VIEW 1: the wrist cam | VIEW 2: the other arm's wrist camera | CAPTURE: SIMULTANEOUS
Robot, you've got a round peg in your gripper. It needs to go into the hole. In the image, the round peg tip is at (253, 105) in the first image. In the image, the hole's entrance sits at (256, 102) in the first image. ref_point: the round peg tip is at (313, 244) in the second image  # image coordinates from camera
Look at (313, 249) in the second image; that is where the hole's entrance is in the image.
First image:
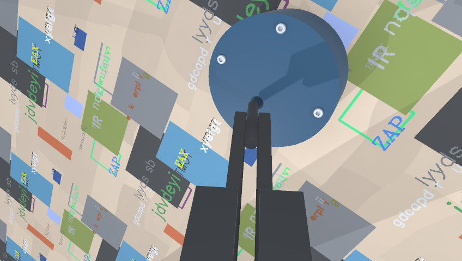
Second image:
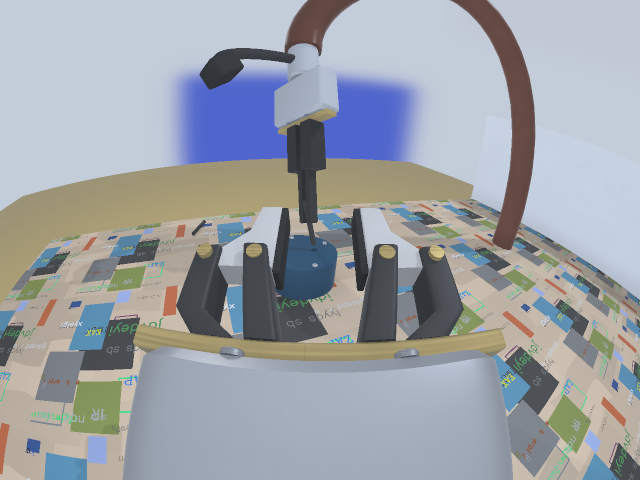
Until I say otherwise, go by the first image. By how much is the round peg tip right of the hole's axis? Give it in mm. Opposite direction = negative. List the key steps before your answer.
Tip at (253, 105), hole at (256, 102)
Gap along the axis ≈ 7.2 mm
Pushed straight in, it lands at (256, 102)
Its miss has a component of 0.1 px right
Scale that way ≈ 1.45 px/mm
Offset = 0.1 / 1.45 = 0.1 mm
=> 0.1
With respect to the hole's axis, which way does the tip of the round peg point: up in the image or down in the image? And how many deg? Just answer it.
0 degrees
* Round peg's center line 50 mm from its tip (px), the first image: (251, 139)
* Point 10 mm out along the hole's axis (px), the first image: (251, 107)
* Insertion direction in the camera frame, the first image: [0.42, -0.38, 0.83]
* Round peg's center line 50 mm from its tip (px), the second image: (305, 204)
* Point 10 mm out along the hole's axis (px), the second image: (314, 242)
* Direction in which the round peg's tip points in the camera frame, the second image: [0.19, 0.95, 0.23]
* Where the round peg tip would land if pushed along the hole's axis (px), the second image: (313, 249)
